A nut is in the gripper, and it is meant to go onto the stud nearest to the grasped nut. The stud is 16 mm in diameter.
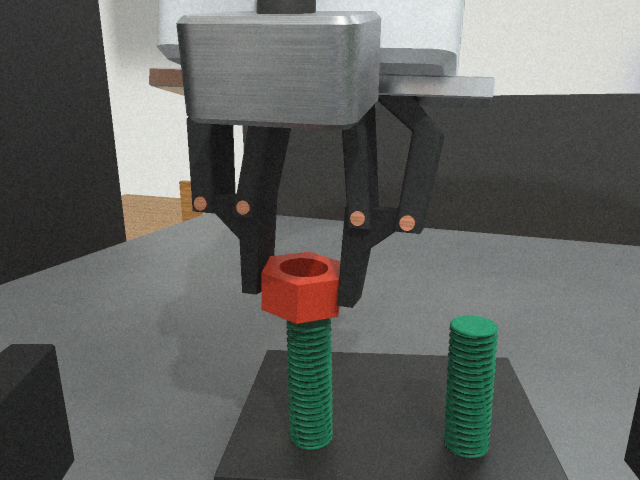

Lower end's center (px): [302, 303]
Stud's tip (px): [308, 319]
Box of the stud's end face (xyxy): [287, 311, 329, 328]
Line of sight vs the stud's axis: 66 degrees
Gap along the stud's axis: 5.7 mm
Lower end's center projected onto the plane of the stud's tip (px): [302, 319]
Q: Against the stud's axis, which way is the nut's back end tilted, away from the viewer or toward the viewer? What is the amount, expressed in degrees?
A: Toward, 4 degrees
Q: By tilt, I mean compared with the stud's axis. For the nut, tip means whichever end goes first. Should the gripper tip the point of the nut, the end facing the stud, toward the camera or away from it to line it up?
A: Toward the camera
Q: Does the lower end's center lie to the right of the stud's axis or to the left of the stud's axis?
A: Left
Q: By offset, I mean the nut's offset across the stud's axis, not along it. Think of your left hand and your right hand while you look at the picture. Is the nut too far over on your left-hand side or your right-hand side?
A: It's too far over on the left-hand side.
